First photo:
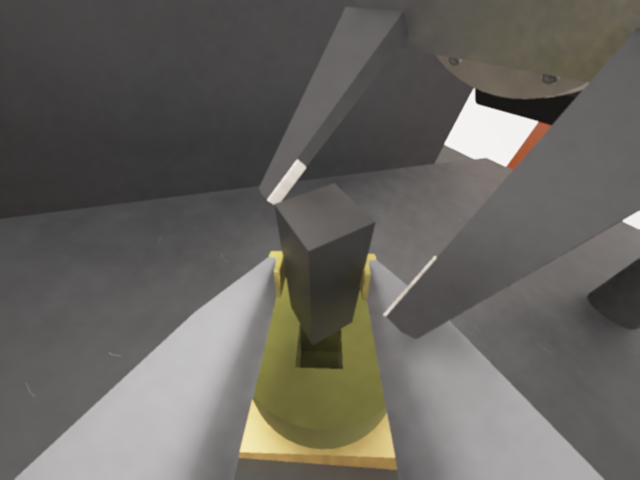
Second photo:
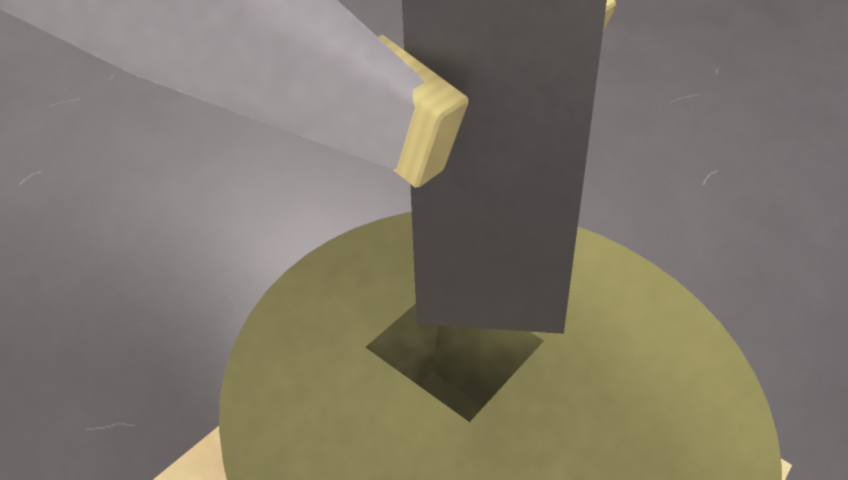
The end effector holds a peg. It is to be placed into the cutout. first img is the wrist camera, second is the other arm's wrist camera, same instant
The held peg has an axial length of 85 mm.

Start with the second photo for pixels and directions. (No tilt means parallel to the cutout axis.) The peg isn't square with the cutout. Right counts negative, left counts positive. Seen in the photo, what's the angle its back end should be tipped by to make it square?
-6.5°

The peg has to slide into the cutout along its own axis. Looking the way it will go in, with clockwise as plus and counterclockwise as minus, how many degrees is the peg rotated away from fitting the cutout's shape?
-32.0°

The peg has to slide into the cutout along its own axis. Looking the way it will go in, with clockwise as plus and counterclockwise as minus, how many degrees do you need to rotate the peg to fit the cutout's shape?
+32.0°

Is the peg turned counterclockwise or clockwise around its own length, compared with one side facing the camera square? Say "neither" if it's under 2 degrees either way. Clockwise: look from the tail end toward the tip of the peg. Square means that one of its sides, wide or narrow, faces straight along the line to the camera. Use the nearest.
neither

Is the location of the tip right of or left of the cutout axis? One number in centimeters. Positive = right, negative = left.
0.55

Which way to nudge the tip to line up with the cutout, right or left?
left

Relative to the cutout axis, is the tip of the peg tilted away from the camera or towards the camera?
towards

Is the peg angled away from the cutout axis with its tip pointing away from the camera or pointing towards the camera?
towards

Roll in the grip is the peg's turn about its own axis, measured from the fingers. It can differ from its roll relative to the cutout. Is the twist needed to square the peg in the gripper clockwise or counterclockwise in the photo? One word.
clockwise

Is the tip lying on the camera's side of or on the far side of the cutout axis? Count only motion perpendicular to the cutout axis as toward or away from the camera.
camera's side

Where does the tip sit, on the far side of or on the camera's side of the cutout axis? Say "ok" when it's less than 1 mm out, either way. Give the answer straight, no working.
camera's side

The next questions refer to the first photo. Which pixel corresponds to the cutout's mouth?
[319, 345]

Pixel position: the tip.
[320, 314]

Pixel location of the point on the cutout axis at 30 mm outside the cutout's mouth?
[320, 320]

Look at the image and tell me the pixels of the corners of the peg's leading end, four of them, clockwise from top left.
[291, 307], [328, 288], [352, 322], [312, 345]

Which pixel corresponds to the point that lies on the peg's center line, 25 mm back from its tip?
[321, 294]

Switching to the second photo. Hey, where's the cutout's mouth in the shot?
[456, 343]

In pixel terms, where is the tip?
[492, 280]

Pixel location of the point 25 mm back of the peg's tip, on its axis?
[497, 180]

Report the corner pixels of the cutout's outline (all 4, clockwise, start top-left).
[364, 347], [444, 278], [544, 340], [469, 422]

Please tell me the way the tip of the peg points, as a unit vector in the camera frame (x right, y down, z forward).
[0.03, 0.78, 0.62]

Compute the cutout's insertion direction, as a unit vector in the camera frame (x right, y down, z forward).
[-0.07, 0.73, 0.68]

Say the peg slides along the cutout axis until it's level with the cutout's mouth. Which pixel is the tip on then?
[477, 359]

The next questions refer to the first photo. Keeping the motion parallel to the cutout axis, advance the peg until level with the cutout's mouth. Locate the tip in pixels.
[320, 336]

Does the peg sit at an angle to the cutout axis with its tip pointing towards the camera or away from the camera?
away

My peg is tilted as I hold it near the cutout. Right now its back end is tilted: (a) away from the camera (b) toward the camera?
b
